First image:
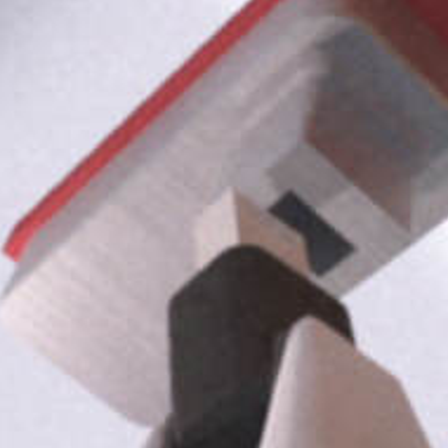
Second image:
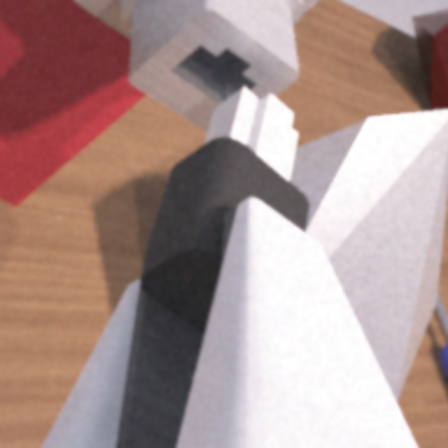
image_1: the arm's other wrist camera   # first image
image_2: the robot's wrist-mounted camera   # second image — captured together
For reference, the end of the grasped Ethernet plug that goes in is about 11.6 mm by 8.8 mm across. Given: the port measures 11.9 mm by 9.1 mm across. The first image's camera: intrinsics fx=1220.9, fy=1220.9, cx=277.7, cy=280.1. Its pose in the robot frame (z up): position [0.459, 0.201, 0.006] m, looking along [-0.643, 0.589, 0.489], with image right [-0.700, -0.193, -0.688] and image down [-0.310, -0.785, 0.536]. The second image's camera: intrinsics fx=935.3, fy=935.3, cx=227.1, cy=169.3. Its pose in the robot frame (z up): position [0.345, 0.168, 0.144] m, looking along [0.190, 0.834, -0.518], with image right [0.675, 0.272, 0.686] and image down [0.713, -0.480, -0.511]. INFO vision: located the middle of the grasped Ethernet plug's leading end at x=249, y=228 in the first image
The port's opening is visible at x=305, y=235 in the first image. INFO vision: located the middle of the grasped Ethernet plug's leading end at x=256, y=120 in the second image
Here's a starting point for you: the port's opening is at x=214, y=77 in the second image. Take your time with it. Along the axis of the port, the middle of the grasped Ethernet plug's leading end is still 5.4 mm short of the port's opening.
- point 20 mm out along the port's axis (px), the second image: x=217, y=173
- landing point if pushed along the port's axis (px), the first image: x=254, y=204
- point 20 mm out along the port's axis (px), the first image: x=288, y=335
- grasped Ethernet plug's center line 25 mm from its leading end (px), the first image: x=267, y=374

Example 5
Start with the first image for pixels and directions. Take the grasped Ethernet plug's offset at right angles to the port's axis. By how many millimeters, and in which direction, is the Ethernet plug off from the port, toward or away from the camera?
3 mm toward the camera

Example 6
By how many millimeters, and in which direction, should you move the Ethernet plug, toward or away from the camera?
3 mm away from the camera
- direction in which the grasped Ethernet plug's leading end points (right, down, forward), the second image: [0.18, -0.68, 0.71]
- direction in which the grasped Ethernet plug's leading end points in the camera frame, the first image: [-0.09, -0.64, 0.77]

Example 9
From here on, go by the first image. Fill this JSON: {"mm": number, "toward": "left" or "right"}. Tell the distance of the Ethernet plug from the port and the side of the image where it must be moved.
{"mm": 7, "toward": "right"}
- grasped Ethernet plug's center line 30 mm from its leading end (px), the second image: x=221, y=267
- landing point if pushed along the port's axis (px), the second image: x=254, y=96

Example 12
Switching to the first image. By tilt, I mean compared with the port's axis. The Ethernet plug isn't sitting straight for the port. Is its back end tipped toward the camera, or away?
Away

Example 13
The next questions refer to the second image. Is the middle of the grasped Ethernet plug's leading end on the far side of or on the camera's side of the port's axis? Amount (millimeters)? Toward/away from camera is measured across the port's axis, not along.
far side, 4 mm

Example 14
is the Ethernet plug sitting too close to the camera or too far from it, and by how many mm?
too far from the camera, 4 mm
